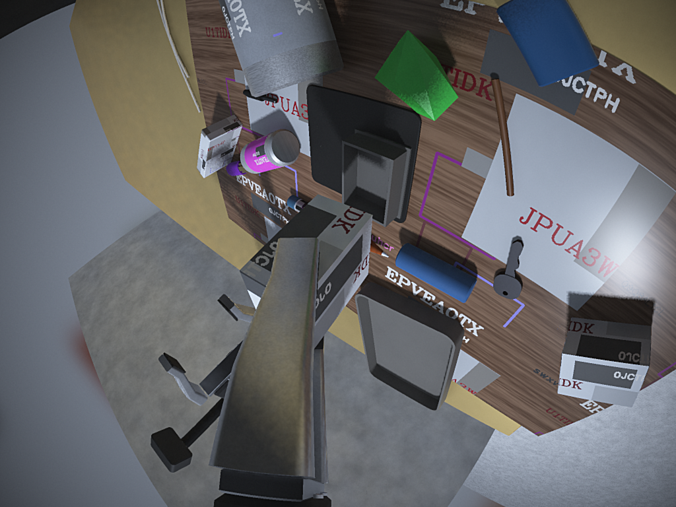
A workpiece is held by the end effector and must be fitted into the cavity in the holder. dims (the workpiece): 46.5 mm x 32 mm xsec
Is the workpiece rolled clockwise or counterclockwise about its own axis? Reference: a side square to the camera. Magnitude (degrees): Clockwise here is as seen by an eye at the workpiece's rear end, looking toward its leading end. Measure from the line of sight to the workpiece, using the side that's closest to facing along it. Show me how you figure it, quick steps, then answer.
Across its leading end, its midline runs from (321, 226) to (369, 246)
Square to the camera, that would run from (323, 217) to (366, 254)
So it's rolled about 27° counterclockwise
=> counterclockwise, 27°

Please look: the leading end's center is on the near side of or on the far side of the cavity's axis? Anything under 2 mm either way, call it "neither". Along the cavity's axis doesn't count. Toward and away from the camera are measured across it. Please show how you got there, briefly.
Leading end at (345, 236), cavity at (364, 185)
Gap along the axis ≈ 45.1 mm
Pushed straight in, it lands at (389, 198)
Its miss has a component of 11.2 px to the near side
Scale that way ≈ 1.06 px/mm
Offset = 11.2 / 1.06 = 10.6 mm
=> near side

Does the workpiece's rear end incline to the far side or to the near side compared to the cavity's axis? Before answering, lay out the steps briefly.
Leading end at (345, 236)
20 mm back along its center line: (324, 259)
If it were straight, that would be at (320, 256)
The difference has a component of 1.1 px to the near side
At about 0.92 px/mm, that's 1.1 / 0.92 = 1.2 mm
Its rear end leans asin(1.2 / 20) = 3° that way, so its leading end points to the far side
=> near side

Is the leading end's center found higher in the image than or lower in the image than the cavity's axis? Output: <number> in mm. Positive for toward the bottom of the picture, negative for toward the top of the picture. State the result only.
16.7

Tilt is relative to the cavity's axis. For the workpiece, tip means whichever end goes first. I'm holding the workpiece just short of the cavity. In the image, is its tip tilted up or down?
Up
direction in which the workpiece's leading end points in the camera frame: [0.53, -0.64, 0.55]
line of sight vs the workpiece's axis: 53°
